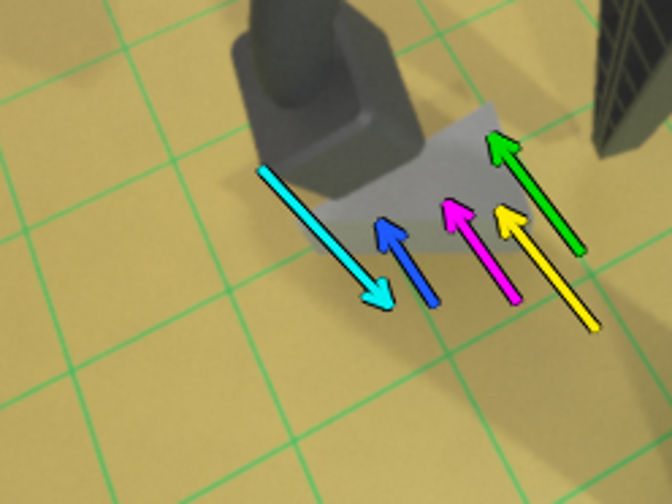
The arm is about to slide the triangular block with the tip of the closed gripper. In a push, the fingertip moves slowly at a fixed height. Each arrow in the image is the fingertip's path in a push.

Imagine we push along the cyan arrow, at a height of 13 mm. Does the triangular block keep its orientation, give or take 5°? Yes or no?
No
